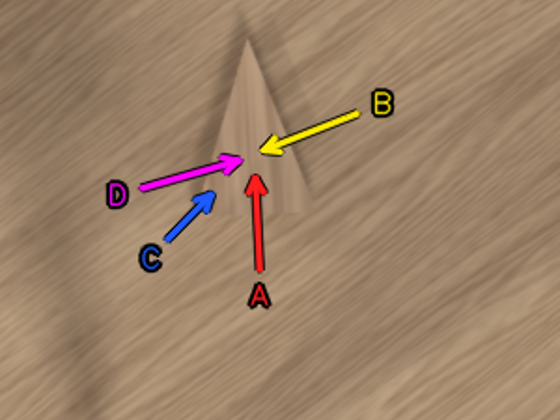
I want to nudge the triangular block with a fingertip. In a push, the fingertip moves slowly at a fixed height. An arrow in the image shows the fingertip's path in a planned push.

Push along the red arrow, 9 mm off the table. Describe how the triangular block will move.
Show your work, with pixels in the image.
The push goes from [259, 269] to [255, 177].
In the image, it goes mostly up.
The center of mass is at [252, 155].
The push's line passes through the center of mass.
Pushing up, through the center of mass, slides it with almost no turn.
Answer: It slides along with almost no turn.
